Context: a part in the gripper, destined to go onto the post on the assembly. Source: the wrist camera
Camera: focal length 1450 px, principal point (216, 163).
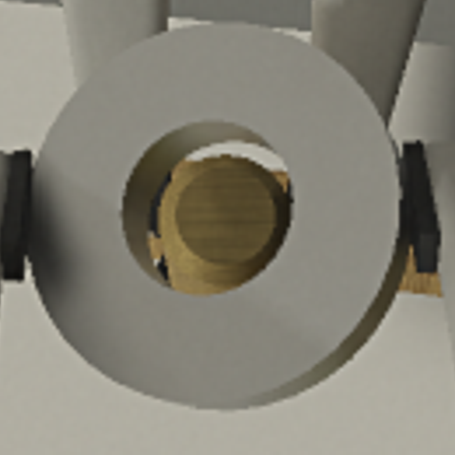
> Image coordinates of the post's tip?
(225, 215)
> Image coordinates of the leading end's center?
(228, 224)
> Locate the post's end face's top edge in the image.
(225, 167)
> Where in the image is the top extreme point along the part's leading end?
(228, 49)
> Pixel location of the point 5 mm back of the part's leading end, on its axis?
(214, 213)
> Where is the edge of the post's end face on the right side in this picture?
(275, 215)
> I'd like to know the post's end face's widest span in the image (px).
100
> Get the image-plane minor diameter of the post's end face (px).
97
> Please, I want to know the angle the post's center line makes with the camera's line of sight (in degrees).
12
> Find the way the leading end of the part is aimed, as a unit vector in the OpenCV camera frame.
[0.27, 0.24, 0.93]
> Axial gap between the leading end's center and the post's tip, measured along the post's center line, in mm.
Unclear from nearly end-on: roughly 14 to 31 mm. A side view would help.
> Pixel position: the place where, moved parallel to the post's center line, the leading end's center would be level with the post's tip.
(228, 263)
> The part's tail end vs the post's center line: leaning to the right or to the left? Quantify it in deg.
15 degrees left
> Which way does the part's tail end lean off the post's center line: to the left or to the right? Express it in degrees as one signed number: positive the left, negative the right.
15
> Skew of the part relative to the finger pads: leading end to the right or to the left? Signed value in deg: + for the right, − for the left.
15
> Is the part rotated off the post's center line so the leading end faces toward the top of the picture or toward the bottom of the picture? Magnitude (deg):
0 degrees
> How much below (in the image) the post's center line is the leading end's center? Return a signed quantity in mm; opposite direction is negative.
5
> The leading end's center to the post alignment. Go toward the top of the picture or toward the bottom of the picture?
up
